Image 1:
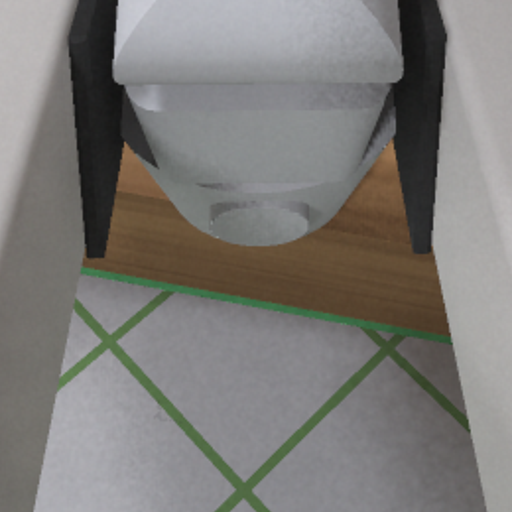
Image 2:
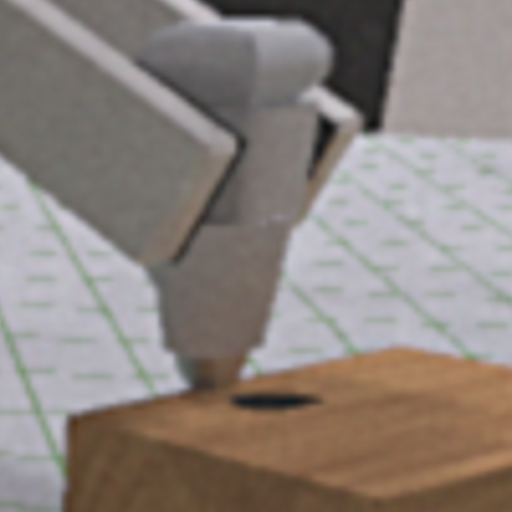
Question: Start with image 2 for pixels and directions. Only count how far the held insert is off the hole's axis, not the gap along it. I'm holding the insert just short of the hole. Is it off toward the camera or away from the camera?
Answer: It's off away from the camera.
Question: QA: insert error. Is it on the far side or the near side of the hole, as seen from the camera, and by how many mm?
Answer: Far side, 8 mm
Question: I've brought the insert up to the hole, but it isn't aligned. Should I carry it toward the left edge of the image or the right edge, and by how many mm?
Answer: The right edge, 9 mm
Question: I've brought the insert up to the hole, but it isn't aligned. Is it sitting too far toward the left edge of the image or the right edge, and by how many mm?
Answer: The left edge, 9 mm
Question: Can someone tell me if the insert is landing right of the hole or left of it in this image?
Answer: It's landing left of it.
